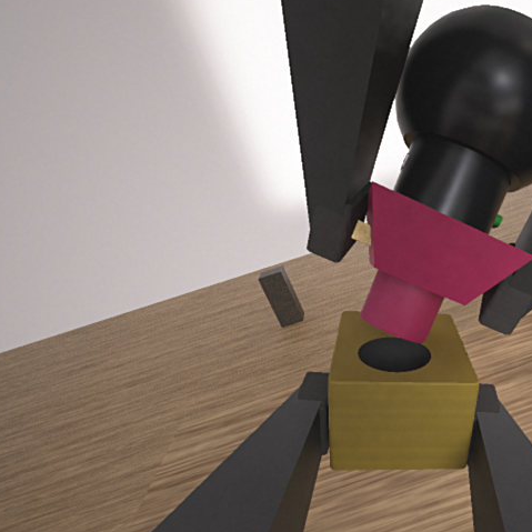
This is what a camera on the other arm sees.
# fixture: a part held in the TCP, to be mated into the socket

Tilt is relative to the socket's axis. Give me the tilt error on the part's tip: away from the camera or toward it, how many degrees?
Toward the camera, 16°
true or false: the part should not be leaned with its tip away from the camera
false
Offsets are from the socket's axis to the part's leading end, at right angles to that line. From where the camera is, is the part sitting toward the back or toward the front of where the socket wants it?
back
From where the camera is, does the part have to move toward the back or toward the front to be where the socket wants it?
front
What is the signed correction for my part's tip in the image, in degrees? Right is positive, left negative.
19°
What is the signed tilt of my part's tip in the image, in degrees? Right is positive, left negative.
-19°
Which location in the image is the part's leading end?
[392, 329]
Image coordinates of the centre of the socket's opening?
[394, 353]
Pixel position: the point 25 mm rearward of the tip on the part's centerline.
[429, 239]
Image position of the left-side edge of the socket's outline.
[358, 351]
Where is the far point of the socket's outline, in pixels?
[395, 337]
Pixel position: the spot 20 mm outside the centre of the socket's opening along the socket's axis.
[398, 280]
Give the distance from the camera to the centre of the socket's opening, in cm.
10.7 cm
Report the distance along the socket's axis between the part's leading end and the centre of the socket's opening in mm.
5.9 mm
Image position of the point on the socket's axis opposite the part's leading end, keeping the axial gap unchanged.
[395, 333]
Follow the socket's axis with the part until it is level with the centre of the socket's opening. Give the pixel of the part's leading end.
[391, 348]
